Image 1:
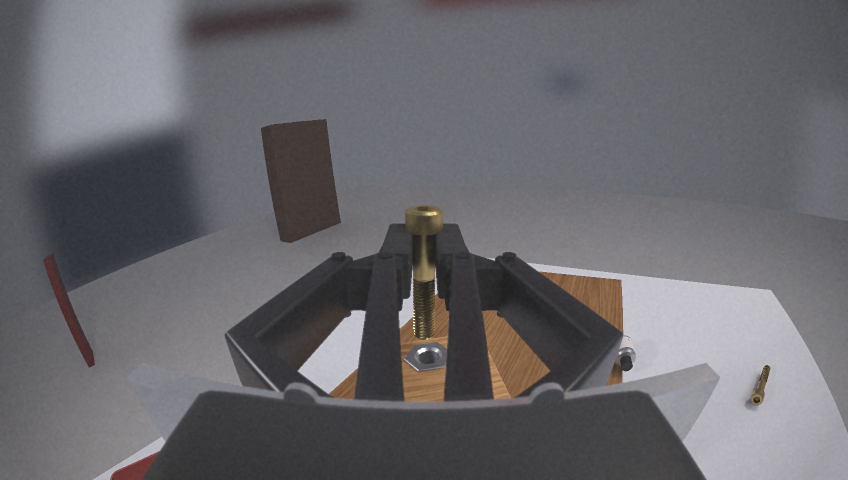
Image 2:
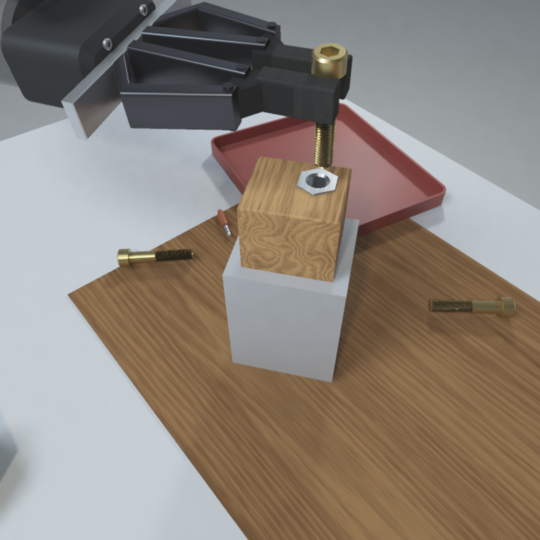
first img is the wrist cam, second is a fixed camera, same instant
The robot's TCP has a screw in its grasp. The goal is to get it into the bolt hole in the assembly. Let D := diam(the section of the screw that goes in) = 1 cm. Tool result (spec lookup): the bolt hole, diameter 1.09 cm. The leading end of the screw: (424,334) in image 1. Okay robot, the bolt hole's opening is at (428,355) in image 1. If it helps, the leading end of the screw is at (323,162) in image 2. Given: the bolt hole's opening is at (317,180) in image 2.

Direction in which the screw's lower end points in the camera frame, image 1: [0.00, 0.95, 0.32]
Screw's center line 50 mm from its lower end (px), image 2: (328,75)
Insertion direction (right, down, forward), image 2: [0.01, 0.67, 0.74]
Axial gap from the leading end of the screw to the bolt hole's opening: 11.2 mm
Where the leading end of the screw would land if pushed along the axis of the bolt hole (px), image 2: (321,180)
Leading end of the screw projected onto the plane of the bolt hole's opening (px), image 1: (426,353)

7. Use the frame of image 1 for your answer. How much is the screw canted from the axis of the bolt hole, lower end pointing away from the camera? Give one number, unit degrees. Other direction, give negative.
0

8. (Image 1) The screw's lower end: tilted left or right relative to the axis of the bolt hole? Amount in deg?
Left, 5°

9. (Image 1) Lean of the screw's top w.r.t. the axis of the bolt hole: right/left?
Right

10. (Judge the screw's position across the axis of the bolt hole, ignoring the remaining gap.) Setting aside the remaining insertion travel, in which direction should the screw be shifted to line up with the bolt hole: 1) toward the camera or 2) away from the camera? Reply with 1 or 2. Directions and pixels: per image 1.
1

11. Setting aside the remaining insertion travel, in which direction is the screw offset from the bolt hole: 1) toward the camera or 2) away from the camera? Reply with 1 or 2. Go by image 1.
2

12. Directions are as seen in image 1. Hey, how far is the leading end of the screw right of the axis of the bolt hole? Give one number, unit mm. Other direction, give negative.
-0.9

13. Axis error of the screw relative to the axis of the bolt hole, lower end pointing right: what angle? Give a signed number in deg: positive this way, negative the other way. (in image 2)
1

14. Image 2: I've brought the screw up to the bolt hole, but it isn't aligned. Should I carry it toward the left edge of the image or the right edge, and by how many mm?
The left edge, 2.1 mm

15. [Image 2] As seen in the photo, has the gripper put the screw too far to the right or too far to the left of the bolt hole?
It has put it too far to the right.
